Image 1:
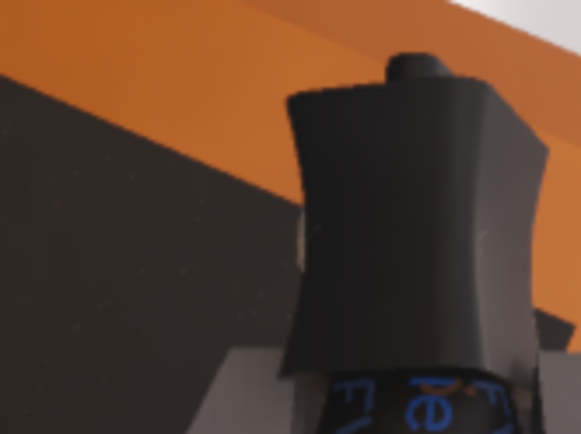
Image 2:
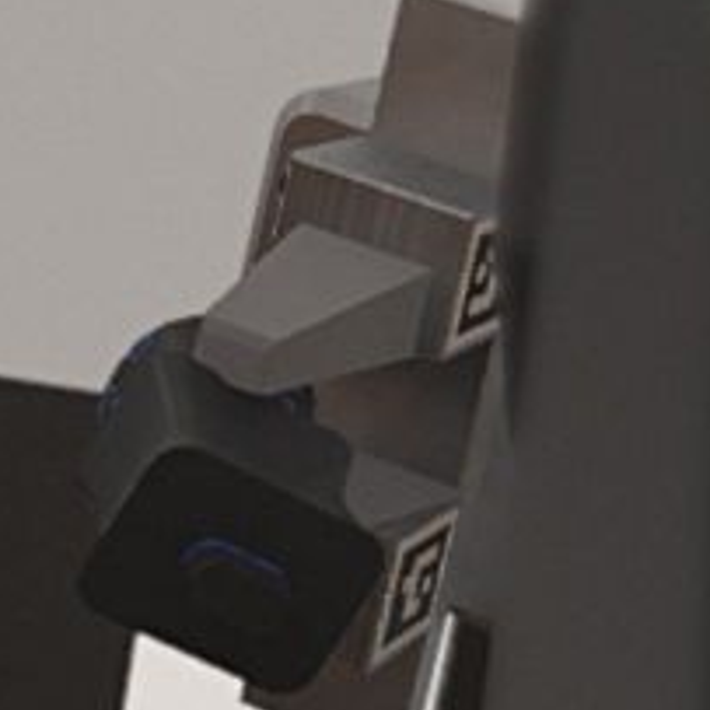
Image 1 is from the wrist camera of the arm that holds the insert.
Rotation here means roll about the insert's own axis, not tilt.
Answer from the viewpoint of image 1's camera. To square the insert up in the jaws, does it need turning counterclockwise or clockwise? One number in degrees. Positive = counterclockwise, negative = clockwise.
-20
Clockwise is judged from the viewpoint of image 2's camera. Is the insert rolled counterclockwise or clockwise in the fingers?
Clockwise
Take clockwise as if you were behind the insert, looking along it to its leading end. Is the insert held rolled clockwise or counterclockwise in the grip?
Counterclockwise
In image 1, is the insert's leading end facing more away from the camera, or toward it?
Away
